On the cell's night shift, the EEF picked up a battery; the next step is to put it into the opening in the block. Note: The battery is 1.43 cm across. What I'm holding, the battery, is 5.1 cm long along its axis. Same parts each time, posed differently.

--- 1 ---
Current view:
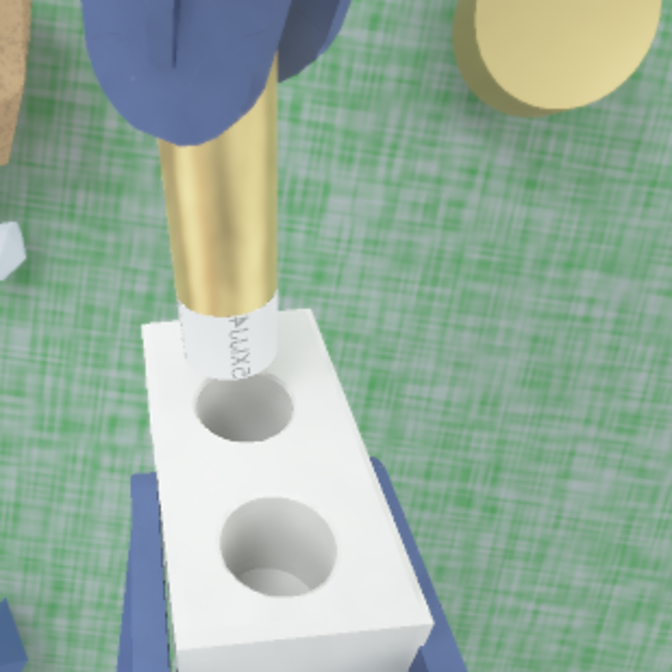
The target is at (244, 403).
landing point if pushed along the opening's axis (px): (229, 378)

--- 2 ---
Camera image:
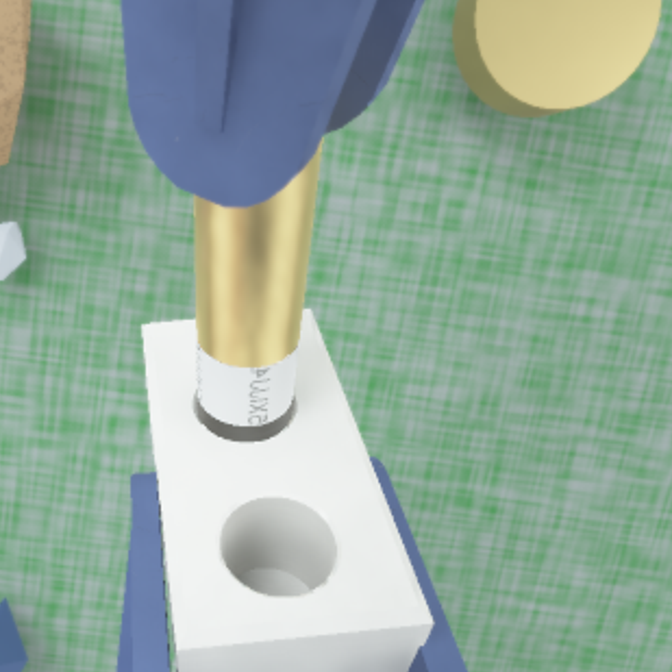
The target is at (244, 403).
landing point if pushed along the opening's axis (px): (244, 403)

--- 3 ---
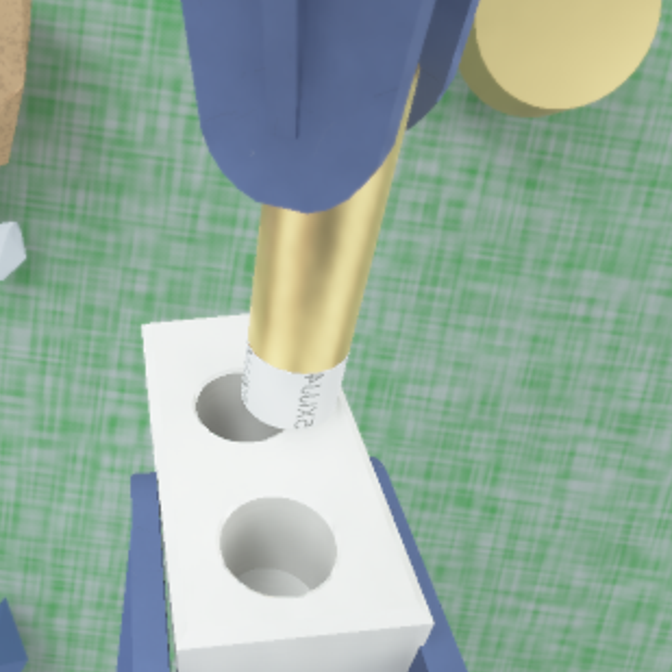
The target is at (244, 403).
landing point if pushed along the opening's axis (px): (287, 399)

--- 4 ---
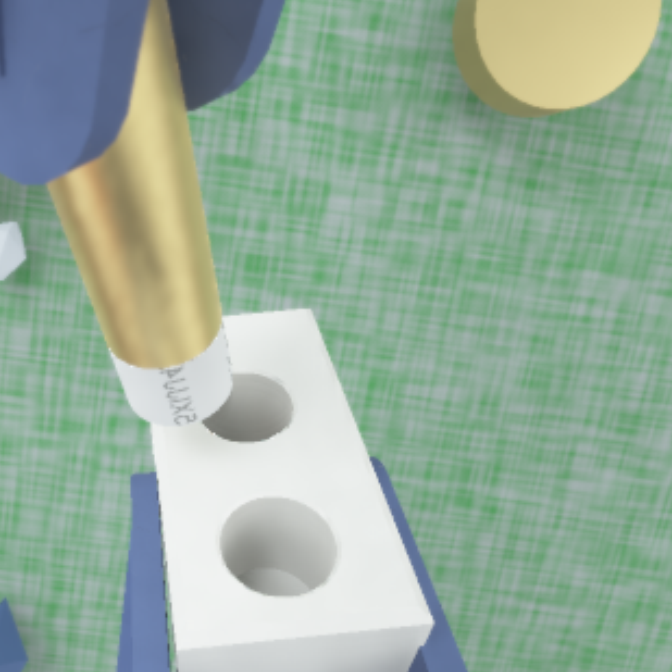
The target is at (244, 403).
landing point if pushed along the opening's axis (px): (182, 447)

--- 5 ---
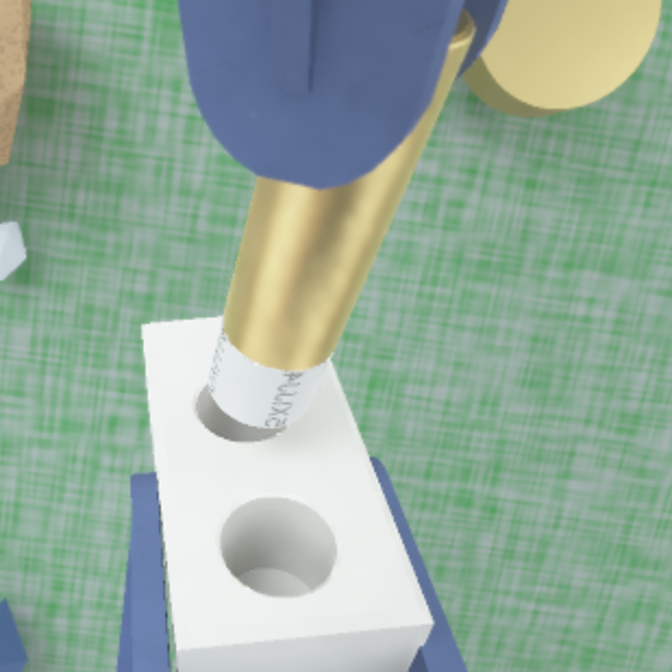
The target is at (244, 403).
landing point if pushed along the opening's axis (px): (256, 435)

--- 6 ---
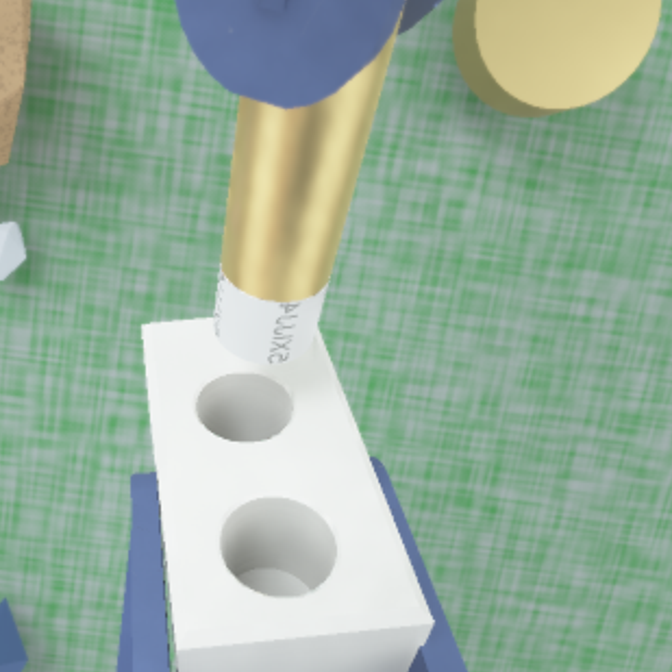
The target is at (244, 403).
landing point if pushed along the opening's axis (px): (258, 392)

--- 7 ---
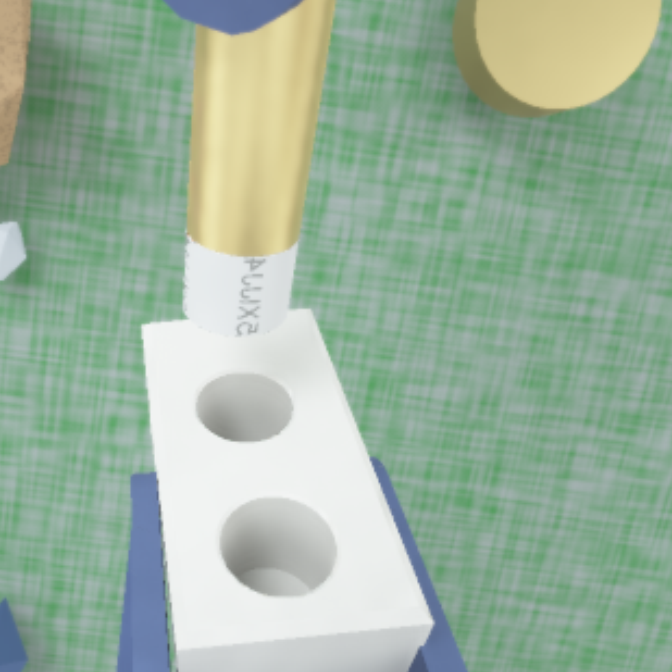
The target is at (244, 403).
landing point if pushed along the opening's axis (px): (232, 398)

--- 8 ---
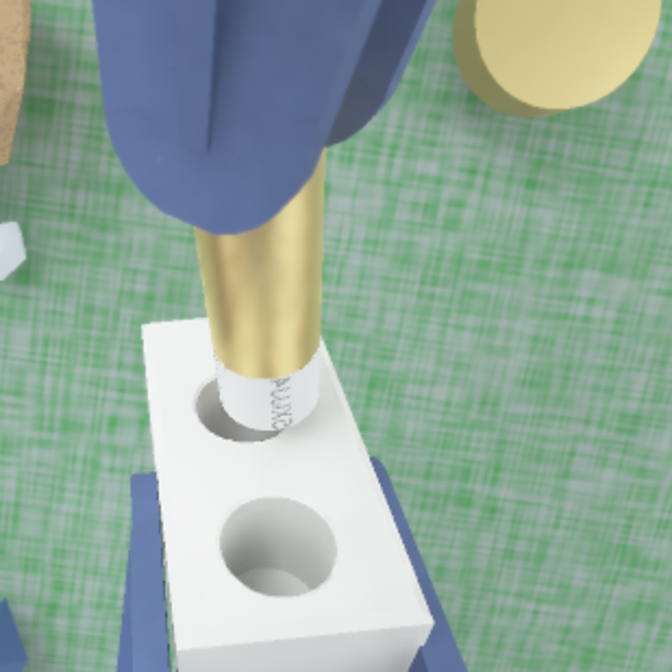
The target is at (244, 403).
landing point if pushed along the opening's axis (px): (266, 413)
